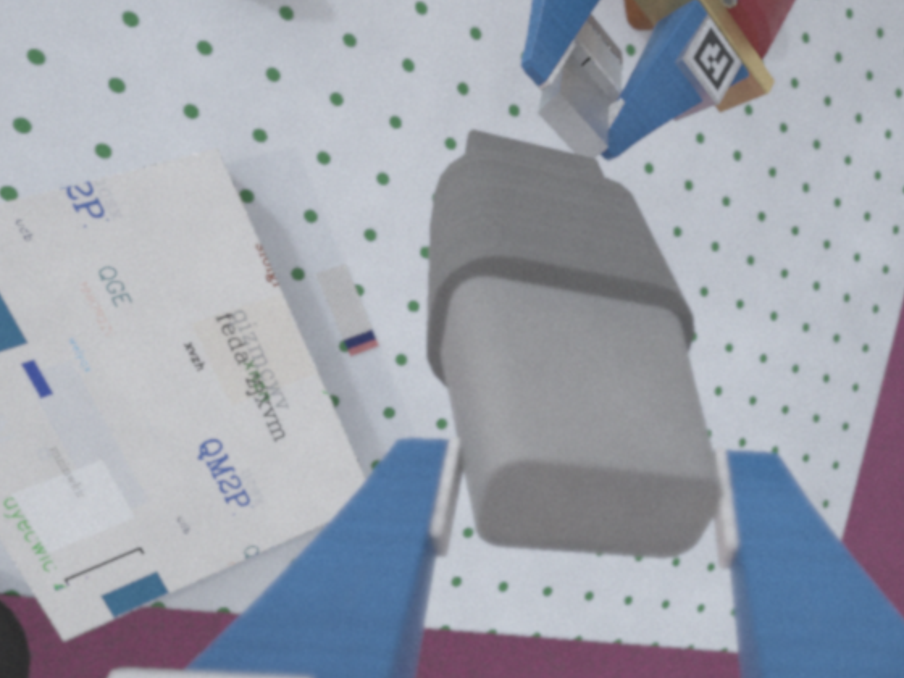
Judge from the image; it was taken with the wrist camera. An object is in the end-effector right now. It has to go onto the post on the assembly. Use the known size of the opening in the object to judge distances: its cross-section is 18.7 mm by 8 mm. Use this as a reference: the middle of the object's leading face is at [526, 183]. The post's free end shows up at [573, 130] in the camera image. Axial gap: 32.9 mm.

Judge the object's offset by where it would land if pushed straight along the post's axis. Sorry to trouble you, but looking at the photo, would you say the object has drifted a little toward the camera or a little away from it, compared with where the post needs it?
toward

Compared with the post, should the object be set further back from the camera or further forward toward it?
Further back

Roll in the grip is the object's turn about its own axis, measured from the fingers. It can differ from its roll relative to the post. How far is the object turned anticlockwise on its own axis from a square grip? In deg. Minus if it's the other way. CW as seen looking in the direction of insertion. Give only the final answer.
-15

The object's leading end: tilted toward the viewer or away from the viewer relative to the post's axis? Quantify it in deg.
8° away

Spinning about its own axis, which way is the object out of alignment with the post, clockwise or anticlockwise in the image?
It's out anticlockwise.

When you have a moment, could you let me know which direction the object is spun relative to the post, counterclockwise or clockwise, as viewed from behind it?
Counterclockwise

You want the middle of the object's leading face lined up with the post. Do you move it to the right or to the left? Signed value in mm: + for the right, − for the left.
8.9

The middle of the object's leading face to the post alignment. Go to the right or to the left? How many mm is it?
8.9 mm right

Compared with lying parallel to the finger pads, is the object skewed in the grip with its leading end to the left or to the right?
Left
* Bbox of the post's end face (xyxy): [537, 91, 608, 165]
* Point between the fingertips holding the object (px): [586, 454]
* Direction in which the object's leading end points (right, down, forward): [-0.14, -0.66, 0.74]
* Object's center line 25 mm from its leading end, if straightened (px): [514, 250]
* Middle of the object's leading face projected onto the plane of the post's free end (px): [538, 115]
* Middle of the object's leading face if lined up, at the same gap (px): [566, 199]
